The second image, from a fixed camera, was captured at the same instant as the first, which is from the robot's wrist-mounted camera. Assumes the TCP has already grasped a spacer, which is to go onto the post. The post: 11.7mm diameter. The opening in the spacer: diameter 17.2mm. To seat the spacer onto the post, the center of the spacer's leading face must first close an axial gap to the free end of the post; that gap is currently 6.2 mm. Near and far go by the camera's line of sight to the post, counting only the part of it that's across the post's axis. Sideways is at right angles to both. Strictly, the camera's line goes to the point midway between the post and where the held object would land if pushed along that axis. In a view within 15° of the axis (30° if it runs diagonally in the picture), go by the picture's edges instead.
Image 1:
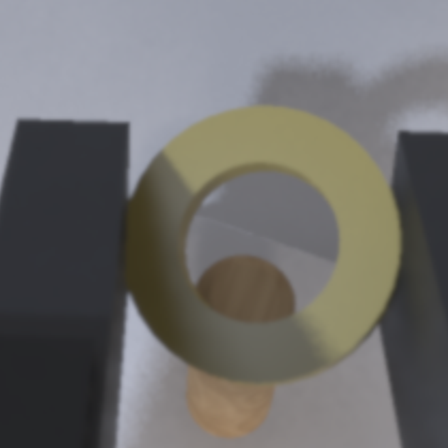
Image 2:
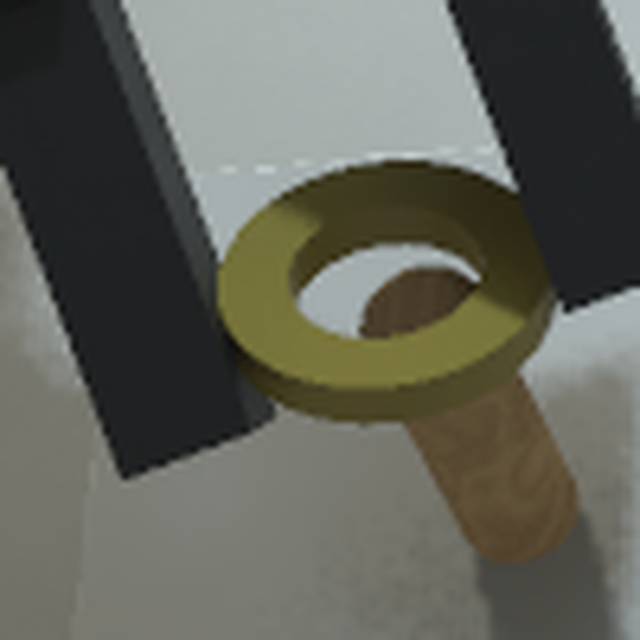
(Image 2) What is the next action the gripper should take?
Tilt the spacer's rear end 14 deg left and 12 deg towards the camera, pivoting on its leading end. Shift the spacer 2 mm right and 3 mm away from the camera. Then push it straight on.
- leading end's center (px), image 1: (263, 249)
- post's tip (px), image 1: (245, 296)
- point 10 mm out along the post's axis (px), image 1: (250, 262)
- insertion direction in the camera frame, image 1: [-0.01, 0.41, 0.91]
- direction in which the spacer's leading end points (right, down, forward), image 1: [0.20, 0.18, 0.96]
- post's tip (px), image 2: (417, 309)
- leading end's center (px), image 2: (390, 310)
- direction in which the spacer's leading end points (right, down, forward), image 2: [0.04, 0.76, 0.65]
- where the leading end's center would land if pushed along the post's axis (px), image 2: (408, 344)
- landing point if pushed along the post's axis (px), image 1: (259, 270)
